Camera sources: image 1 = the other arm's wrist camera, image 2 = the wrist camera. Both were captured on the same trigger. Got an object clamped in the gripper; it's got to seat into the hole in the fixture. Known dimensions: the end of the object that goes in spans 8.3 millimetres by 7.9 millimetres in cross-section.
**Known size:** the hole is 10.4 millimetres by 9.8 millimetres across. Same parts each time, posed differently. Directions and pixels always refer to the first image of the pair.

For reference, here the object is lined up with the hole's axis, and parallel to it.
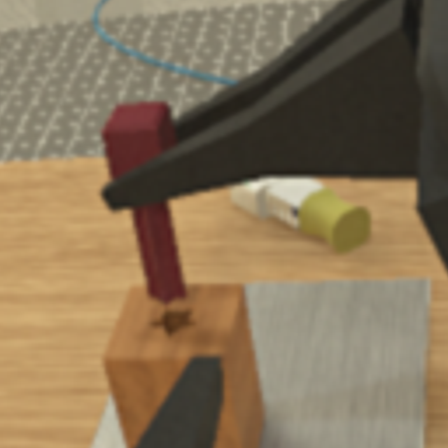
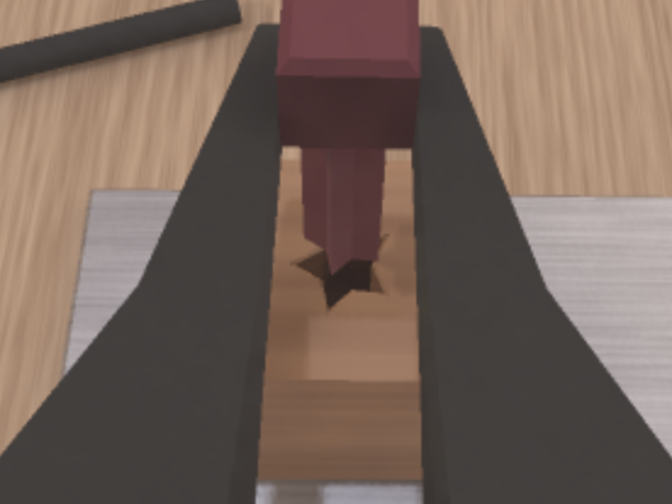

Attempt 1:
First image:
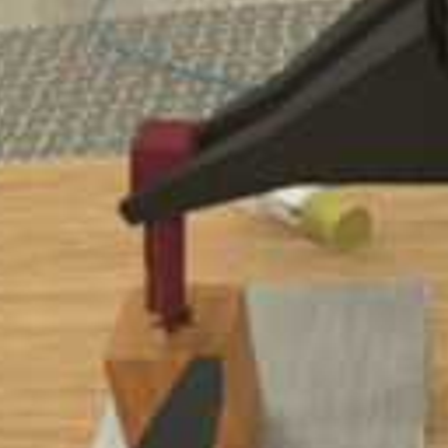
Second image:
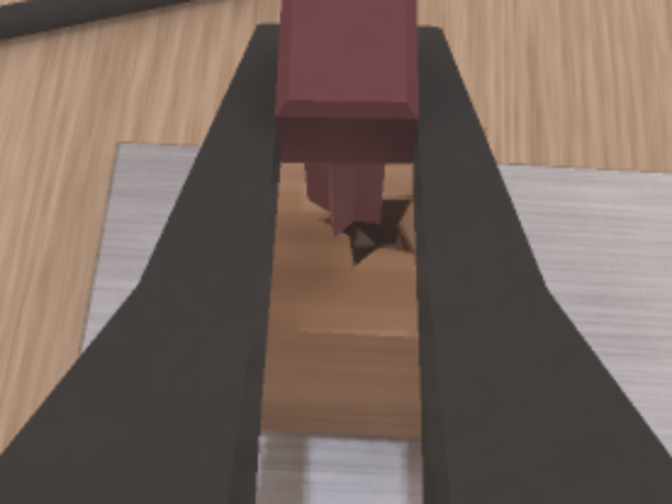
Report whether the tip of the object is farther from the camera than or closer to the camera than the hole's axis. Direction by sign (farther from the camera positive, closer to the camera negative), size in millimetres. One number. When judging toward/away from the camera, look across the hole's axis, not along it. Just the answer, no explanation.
-2.6

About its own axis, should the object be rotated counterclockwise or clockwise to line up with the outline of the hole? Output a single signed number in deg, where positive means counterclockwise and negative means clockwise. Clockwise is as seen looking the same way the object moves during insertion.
-2

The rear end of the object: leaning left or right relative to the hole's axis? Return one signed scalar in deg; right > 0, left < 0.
+8

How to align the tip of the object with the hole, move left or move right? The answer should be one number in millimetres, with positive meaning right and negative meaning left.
+1.2
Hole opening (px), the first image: (174, 319)
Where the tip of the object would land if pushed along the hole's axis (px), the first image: (170, 327)
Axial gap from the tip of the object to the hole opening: 4.3 mm

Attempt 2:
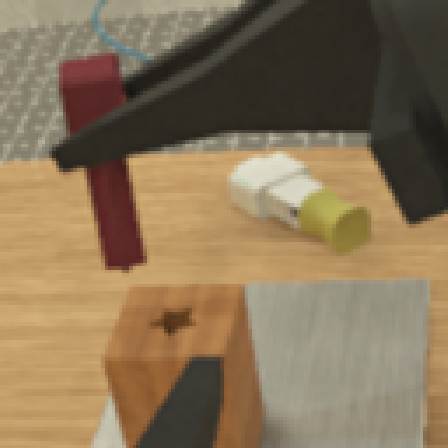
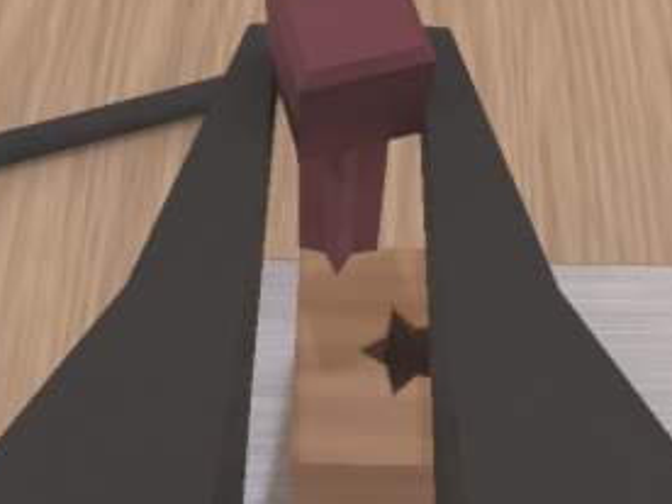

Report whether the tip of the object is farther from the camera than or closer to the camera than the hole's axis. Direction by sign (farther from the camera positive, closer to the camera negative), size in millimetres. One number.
-6.2

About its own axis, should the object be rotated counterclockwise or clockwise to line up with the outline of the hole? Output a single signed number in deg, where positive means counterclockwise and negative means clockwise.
-17

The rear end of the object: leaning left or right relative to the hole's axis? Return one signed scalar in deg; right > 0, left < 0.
+1

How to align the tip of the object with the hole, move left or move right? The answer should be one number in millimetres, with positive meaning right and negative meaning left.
+7.2
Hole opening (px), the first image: (174, 319)
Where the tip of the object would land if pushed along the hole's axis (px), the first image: (144, 344)
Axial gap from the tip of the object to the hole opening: 19.6 mm
